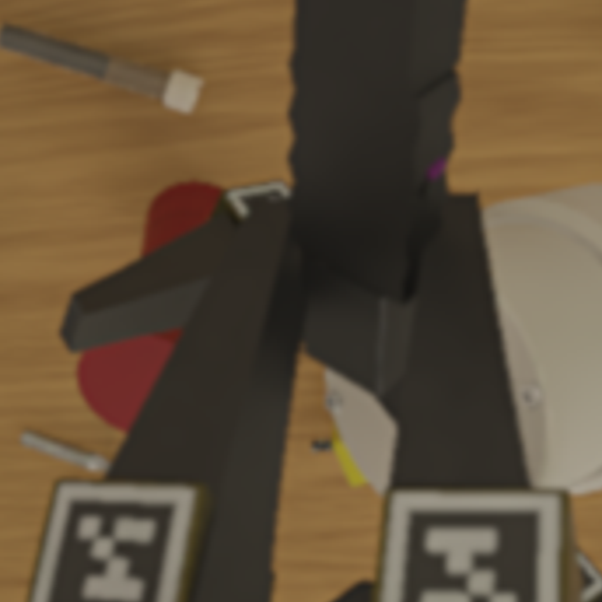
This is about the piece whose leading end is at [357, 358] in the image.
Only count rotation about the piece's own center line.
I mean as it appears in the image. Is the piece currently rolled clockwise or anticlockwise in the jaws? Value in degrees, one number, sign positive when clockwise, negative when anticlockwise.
27.6

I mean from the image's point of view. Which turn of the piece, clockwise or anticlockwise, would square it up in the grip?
anticlockwise

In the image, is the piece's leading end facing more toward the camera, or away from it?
away
